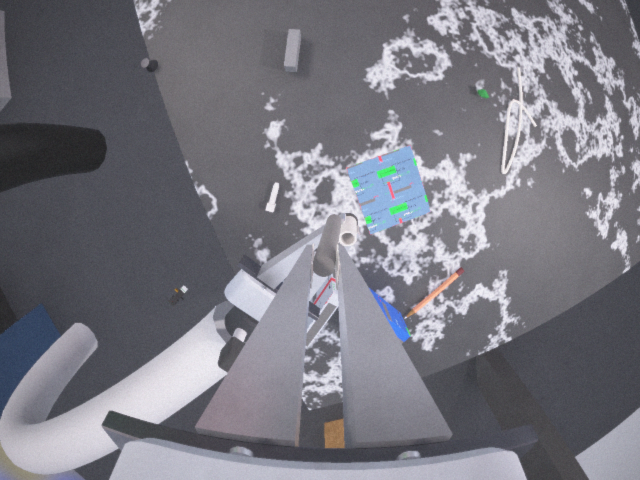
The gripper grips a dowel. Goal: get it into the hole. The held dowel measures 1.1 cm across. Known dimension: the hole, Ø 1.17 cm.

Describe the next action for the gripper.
Swing the dowel's back end 12° to the far side, pivoting on its leading end. Shift the dowel 11.8 mm right and 30.0 mm to the far side. Then guide it straight in.
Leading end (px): (334, 221)
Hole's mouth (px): (347, 238)
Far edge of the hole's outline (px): (347, 244)
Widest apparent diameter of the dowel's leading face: 15 px
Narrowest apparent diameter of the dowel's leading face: 14 px
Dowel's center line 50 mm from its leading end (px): (328, 244)
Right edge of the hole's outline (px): (354, 239)
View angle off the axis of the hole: 30°
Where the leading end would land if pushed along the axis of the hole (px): (336, 205)
